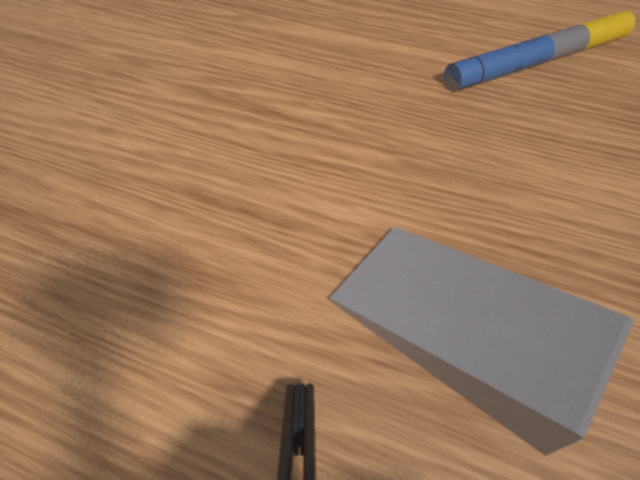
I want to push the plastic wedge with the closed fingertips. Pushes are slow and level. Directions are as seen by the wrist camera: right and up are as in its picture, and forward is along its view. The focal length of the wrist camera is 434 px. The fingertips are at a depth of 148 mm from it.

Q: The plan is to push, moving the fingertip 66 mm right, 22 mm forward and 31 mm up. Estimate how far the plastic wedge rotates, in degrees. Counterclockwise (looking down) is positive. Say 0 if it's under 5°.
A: -38
